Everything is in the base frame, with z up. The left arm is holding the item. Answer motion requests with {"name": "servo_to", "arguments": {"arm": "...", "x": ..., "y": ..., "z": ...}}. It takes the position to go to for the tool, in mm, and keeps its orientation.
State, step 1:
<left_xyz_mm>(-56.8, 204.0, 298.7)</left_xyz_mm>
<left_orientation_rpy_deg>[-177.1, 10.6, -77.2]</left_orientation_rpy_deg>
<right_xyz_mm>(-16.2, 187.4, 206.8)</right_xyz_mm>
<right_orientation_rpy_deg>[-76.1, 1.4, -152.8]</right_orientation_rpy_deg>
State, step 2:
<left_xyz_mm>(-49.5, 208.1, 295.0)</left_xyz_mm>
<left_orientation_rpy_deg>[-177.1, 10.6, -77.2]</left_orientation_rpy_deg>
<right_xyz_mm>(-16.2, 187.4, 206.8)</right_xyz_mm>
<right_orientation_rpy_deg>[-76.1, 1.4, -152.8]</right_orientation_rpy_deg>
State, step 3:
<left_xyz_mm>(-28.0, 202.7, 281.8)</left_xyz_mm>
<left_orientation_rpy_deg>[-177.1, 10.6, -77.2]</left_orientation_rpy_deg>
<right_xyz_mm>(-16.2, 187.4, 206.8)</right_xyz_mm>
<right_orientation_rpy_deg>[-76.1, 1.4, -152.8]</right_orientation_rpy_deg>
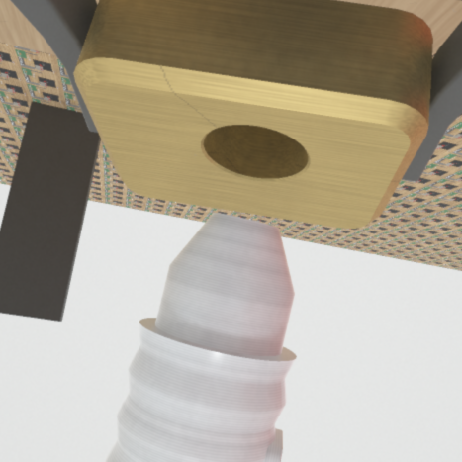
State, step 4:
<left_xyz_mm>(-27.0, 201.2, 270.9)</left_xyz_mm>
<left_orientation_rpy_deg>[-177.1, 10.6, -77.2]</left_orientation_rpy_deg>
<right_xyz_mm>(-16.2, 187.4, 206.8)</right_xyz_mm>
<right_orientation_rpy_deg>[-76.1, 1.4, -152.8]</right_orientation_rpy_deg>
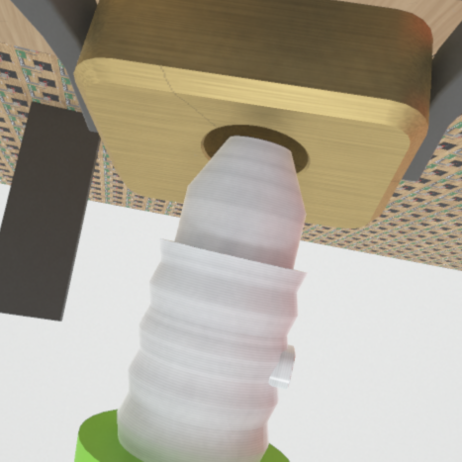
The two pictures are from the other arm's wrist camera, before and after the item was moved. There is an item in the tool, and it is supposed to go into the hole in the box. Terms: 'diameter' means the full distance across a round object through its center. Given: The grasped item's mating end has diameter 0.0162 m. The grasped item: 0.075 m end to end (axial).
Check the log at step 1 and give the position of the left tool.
(-56.8, 204.0, 298.7)

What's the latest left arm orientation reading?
[-177.1, 10.6, -77.2]
